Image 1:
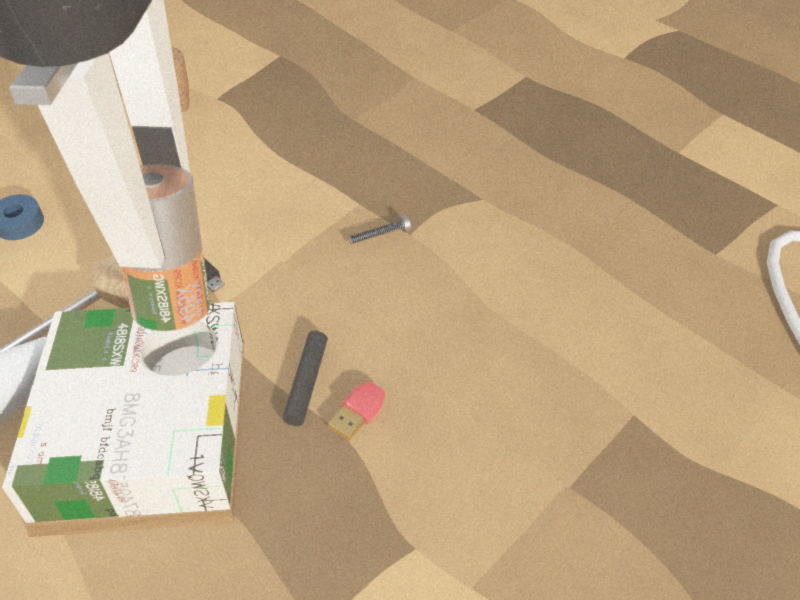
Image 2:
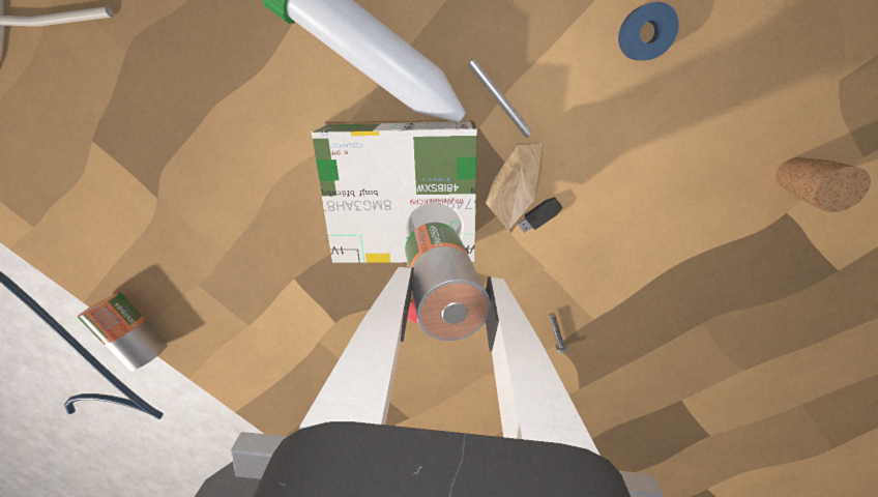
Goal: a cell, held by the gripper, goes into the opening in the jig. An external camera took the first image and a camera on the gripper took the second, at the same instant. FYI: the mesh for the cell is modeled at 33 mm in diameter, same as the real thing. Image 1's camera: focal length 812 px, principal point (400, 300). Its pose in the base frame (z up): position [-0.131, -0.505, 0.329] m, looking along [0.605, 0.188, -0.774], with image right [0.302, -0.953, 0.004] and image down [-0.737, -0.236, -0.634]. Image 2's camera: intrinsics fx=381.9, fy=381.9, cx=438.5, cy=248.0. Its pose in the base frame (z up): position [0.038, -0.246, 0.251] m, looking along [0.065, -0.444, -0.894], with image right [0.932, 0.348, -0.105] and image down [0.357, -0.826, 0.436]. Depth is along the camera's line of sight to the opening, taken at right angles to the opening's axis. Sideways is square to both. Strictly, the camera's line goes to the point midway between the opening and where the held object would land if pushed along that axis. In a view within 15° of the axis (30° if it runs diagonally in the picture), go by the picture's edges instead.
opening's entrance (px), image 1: (178, 344)
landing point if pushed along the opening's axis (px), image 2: (434, 231)
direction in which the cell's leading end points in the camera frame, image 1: [-0.02, 0.82, 0.57]
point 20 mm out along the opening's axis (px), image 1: (169, 314)

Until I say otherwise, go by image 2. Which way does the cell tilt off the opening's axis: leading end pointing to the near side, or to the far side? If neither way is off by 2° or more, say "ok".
ok
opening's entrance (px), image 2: (435, 229)
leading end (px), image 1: (171, 308)
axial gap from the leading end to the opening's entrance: 2.37 cm
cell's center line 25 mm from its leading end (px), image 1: (163, 260)

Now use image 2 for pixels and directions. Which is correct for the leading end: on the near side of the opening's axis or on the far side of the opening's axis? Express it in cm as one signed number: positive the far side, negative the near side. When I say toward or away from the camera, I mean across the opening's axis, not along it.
0.17
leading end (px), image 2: (433, 248)

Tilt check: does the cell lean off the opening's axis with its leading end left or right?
left

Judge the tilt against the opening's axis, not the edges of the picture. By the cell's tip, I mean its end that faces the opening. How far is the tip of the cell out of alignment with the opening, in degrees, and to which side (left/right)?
11 degrees, left
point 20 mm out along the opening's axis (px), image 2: (433, 242)
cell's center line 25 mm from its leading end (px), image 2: (440, 270)
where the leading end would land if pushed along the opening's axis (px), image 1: (182, 344)

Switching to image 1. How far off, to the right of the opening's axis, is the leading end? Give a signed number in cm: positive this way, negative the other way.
0.15

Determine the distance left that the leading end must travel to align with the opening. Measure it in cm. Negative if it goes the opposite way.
0.15
